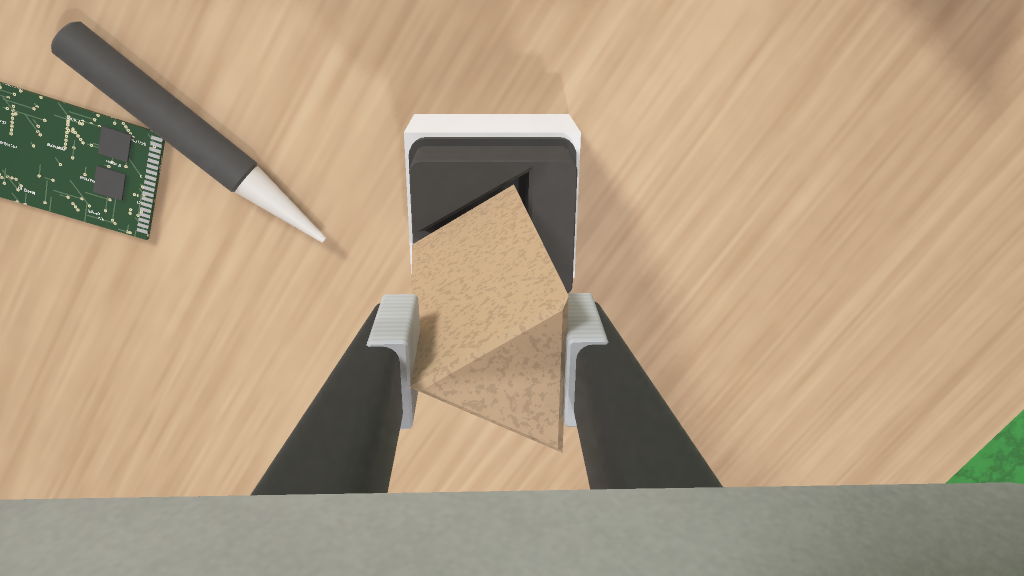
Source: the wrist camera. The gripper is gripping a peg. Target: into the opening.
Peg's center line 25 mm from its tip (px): (487, 273)
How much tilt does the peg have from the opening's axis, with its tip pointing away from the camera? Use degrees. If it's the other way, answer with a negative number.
0
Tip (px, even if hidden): (479, 240)
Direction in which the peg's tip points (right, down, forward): [-0.12, -0.38, 0.92]
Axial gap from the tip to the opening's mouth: 1 mm
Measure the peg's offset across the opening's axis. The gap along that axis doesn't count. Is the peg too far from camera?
Yes
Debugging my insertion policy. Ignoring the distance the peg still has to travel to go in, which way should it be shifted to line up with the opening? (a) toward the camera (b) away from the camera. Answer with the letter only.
a
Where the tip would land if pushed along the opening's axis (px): (479, 239)
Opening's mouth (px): (493, 231)
